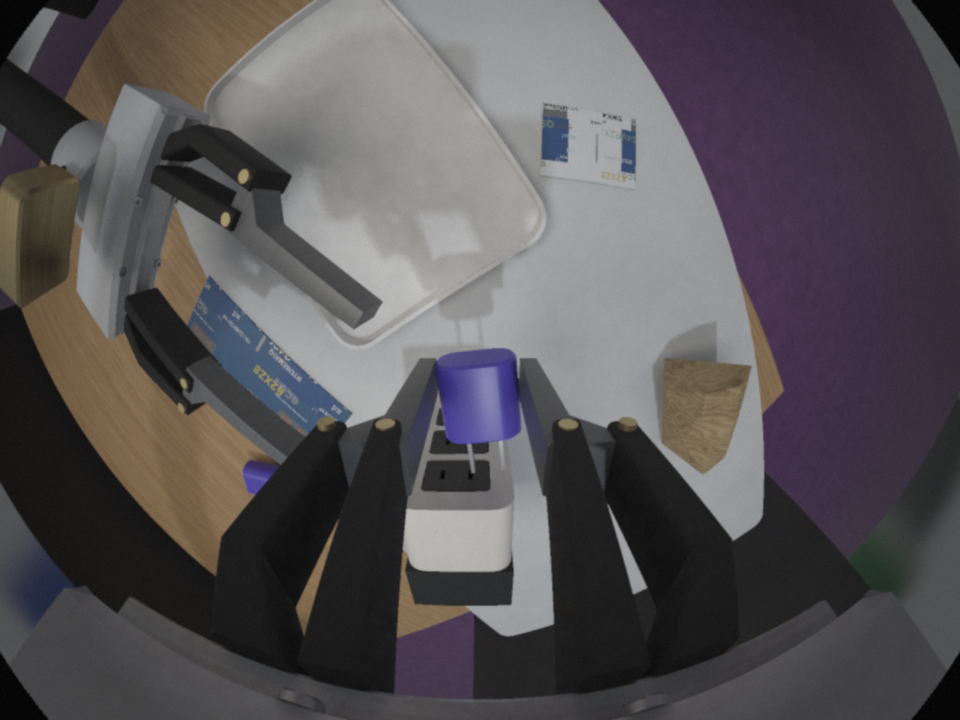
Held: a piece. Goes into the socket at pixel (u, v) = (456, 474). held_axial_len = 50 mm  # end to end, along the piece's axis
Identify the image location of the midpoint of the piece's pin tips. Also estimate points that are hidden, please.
[488, 468]
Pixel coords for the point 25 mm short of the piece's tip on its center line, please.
[482, 417]
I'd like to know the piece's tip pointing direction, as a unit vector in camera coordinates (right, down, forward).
[0.11, 0.94, 0.31]
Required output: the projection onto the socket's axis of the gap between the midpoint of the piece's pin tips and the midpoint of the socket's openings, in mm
6.9
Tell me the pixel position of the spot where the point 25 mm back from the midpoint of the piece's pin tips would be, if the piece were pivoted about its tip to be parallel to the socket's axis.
[487, 417]
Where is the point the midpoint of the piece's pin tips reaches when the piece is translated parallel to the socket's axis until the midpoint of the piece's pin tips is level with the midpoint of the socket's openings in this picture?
[488, 480]
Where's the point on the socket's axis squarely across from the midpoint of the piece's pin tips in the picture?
[455, 462]
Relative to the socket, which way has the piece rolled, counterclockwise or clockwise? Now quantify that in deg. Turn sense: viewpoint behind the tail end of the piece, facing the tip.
0.0 degrees
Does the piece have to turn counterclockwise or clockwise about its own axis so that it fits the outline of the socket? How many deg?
0.0 degrees
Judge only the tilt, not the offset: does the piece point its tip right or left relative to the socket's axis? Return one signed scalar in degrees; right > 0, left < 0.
+4.9
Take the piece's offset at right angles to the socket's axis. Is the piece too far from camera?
No
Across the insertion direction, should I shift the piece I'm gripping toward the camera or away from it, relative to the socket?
I should shift it away from the camera.
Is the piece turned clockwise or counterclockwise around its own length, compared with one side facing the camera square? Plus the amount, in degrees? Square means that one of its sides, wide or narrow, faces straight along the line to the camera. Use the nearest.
2.9 degrees clockwise
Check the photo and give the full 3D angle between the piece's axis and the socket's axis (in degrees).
5.0
